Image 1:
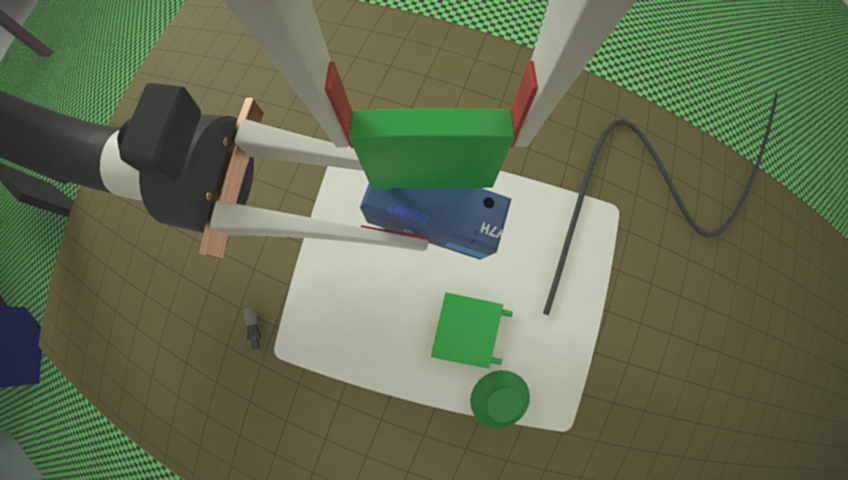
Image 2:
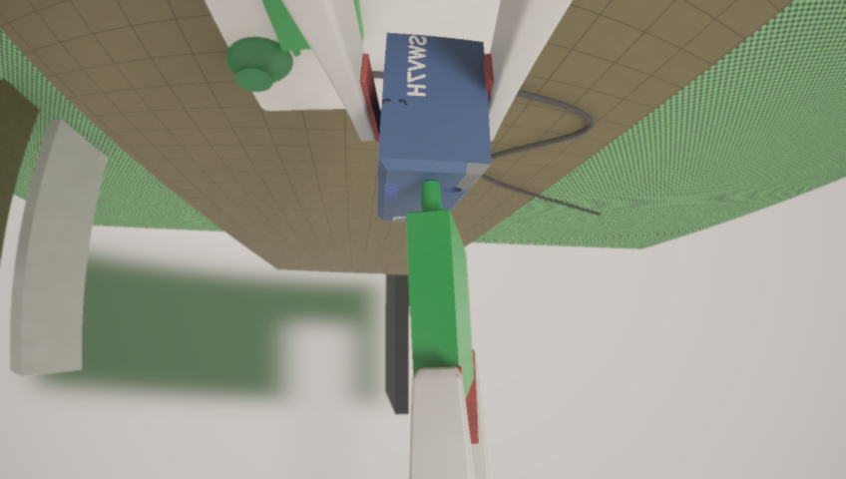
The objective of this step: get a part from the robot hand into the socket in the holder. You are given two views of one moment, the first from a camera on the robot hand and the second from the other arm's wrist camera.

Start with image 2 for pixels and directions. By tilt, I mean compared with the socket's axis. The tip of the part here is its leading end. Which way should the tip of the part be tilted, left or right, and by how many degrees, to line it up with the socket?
Right, 3 degrees

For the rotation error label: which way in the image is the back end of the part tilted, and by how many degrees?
Right, 3°

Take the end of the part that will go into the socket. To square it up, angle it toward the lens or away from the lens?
Toward the lens

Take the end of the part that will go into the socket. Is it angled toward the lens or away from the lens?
Away from the lens

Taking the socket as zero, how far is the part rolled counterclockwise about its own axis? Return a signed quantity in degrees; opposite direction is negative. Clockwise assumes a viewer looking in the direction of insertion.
18

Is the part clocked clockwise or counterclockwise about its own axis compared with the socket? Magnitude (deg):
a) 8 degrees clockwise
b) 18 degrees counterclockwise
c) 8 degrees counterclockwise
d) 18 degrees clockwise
b

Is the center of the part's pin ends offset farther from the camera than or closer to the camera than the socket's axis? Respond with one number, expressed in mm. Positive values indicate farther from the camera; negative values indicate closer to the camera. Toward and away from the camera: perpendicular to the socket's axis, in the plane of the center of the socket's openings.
-8.4

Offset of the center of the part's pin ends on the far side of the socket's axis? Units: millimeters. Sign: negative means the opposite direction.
-8.4

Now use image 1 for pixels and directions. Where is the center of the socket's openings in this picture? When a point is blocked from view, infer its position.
(448,189)

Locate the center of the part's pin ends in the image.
(432,184)

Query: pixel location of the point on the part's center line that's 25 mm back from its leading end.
(431,163)

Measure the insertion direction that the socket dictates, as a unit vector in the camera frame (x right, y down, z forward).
[-0.07, 0.15, 0.99]

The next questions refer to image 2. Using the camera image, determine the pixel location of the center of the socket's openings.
(440,205)

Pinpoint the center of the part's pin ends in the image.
(440,205)

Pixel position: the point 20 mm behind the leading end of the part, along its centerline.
(444,267)

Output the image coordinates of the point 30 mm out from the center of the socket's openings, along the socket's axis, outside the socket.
(439,293)

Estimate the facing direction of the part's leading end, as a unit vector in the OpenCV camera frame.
[-0.05, -0.97, 0.24]

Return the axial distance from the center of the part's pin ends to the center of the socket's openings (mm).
2.0

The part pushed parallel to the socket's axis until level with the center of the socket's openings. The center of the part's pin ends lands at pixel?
(440,199)

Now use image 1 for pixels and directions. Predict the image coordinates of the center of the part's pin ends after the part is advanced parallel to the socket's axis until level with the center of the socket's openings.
(431,186)
